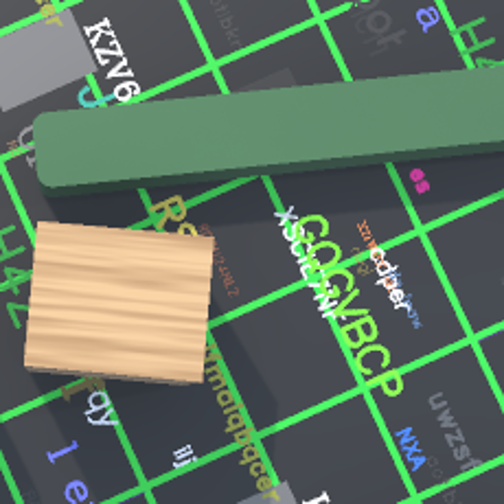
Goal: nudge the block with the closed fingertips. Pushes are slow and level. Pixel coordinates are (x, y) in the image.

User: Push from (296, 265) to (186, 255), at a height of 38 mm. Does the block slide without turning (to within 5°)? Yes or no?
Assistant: No
